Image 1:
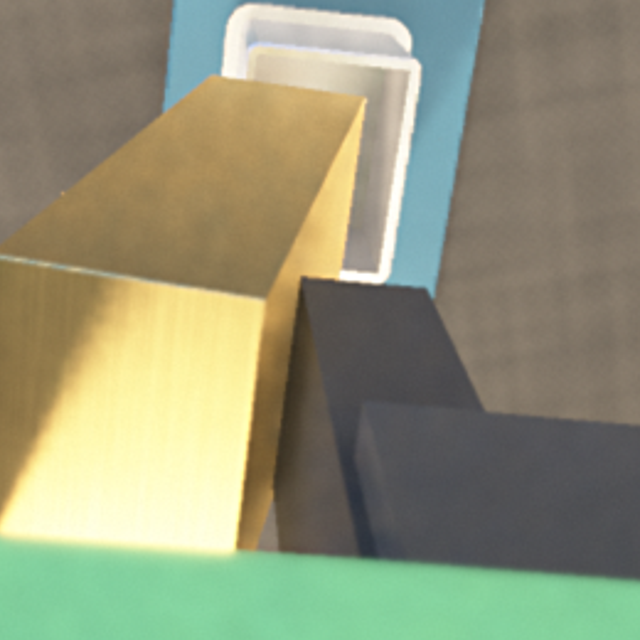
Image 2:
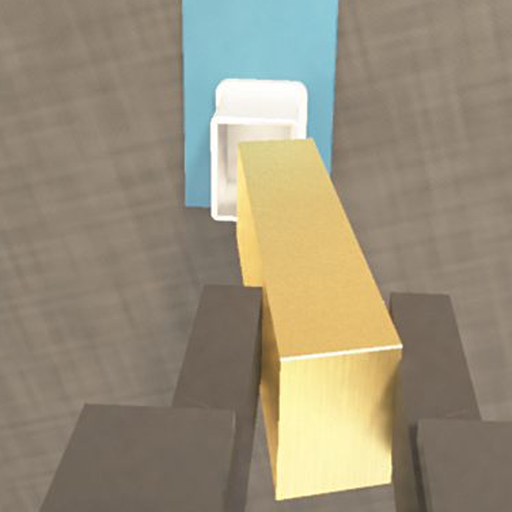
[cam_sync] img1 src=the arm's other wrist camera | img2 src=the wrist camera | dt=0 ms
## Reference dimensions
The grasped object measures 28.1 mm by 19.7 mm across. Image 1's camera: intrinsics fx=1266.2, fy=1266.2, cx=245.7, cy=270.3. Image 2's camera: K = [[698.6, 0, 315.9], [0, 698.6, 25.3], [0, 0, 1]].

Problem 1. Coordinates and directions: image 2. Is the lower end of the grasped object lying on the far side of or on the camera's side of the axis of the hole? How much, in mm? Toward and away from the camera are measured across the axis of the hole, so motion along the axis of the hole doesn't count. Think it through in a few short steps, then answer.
Image 2: leading end at x=274, y=187, hole at x=253, y=172
Image 1: leading end at x=275, y=192, hole at x=320, y=167
Let g be the gap along the axis, d the offset away from image 2's camera, and s the offset to the right in image 2
s ≈ 6.4 mm
In image 2 it looks 3.0 mm out along the axis: 0.48 g + 0.88 d - 0.03 s = 3.0
In image 1 it looks 1.2 mm out along the axis: 0.27 g - 0.8 d - 0.54 s = 1.2
Solving: g = 10.7 mm, d = -2.2 mm
Answer: Camera's side, 2.2 mm

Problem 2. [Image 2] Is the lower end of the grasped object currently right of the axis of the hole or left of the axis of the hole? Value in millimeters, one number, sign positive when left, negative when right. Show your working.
Leading end at x=274, y=187, hole at x=253, y=172
Gap along the axis ≈ 10.6 mm
Pushed straight in, it lands at x=277, y=169
Its miss has a component of 22.7 px right
Scale that way ≈ 3.55 px/mm
Offset = 22.7 / 3.55 = 6.4 mm
Answer: -6.4

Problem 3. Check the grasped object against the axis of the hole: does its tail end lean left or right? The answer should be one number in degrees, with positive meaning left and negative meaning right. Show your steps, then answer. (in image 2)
Leading end at x=274, y=187
50 mm back along its center line: x=308, y=312
If it were straight, that would be at x=255, y=314
The difference has a component of 51.7 px right
At about 5.02 px/mm, that's 51.7 / 5.02 = 10.3 mm
Its tail end leans asin(10.3 / 50) = 12° that way, so its leading end points left
Answer: -12

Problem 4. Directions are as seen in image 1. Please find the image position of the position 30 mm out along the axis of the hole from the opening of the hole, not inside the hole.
x=342, y=234

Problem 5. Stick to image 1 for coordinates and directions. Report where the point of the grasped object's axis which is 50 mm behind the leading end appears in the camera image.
x=191, y=327

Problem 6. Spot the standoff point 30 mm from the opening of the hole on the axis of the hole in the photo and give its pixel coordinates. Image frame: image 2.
x=240, y=231

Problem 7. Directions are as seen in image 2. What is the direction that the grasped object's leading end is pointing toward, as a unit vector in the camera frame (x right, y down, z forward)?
[-0.19, -0.28, 0.94]

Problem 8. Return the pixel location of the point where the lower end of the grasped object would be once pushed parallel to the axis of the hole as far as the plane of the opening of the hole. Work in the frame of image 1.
x=271, y=171
